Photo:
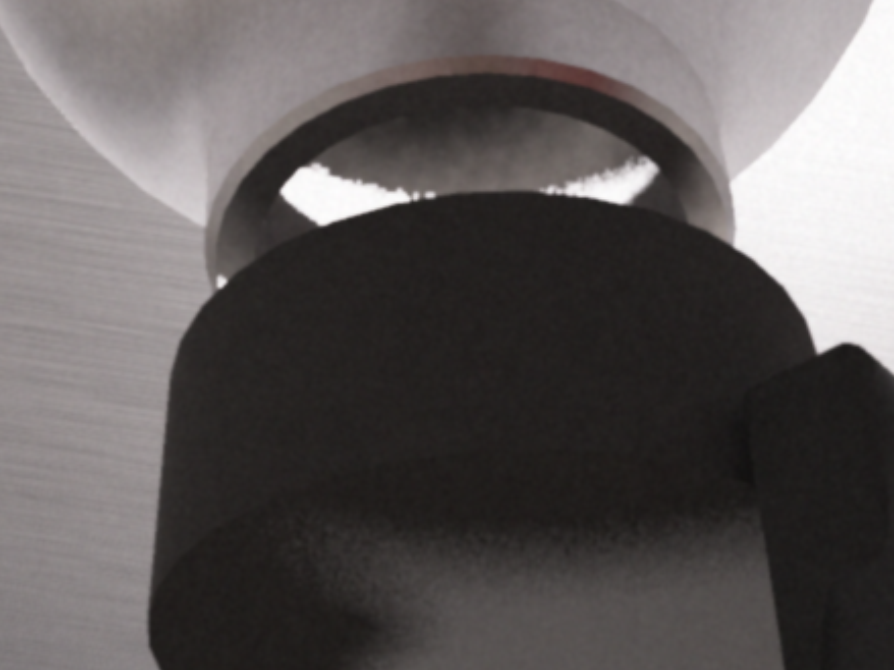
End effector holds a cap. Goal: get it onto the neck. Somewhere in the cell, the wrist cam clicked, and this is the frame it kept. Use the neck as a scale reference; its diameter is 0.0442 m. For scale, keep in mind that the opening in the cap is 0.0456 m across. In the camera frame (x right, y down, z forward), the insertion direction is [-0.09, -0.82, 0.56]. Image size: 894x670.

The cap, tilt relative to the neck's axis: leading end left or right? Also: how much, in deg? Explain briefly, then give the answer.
Leading end at (497, 410)
20 mm back along its center line: (508, 637)
If it were straight, that would be at (517, 633)
The difference has a component of 10.2 px left
At about 13.93 px/mm, that's 10.2 / 13.93 = 0.7 mm
Its rear end leans asin(0.7 / 20) = 2° that way, so its leading end points right
=> right, 2°

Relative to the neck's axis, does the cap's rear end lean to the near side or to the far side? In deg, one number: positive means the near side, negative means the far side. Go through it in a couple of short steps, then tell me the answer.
Leading end at (497, 410)
20 mm back along its center line: (508, 637)
If it were straight, that would be at (517, 633)
The difference has a component of 3.2 px to the far side
At about 6.62 px/mm, that's 3.2 / 6.62 = 0.5 mm
Its rear end leans asin(0.5 / 20) = 1° that way, so its leading end points to the near side
=> -1

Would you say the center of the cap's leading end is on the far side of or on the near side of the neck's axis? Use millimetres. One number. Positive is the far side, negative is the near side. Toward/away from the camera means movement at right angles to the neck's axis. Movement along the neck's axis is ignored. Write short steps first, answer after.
Leading end at (497, 410), neck at (474, 270)
Gap along the axis ≈ 13.8 mm
Pushed straight on, it lands at (485, 278)
Its miss has a component of 8.8 px to the far side
Scale that way ≈ 8.01 px/mm
Offset = 8.8 / 8.01 = 1.1 mm
=> 1.1
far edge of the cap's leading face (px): (510, 566)
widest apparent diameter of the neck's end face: 512 px
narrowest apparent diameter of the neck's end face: 345 px
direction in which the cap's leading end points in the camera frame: [-0.05, -0.84, 0.54]
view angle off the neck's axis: 48°
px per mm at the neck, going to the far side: 8.1
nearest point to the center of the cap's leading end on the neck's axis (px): (486, 402)
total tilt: 3°
